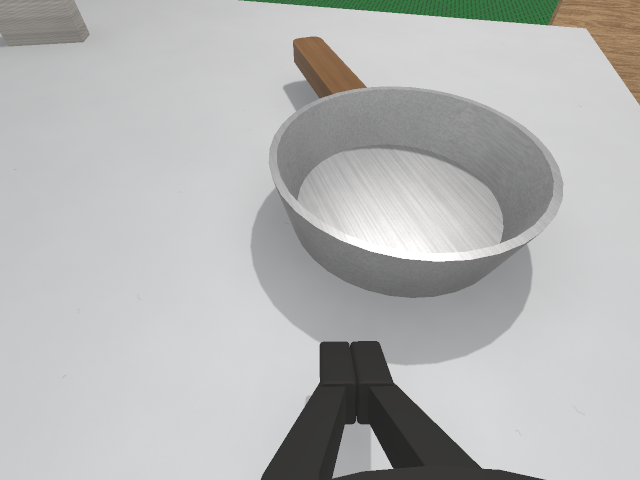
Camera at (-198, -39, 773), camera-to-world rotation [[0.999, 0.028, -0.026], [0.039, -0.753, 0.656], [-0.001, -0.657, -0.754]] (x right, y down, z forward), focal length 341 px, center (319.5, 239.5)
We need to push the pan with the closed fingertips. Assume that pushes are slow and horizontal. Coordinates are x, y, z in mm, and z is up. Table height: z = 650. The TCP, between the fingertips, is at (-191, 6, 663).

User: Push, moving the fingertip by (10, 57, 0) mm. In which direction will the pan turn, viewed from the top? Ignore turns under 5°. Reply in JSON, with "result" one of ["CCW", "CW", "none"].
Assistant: {"result": "none"}

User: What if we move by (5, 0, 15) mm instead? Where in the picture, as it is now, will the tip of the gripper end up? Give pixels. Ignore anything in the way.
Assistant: (369, 340)

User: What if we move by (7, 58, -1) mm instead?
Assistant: (363, 231)

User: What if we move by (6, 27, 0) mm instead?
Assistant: (364, 290)

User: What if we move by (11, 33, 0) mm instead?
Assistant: (377, 278)

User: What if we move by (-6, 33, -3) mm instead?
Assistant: (332, 280)
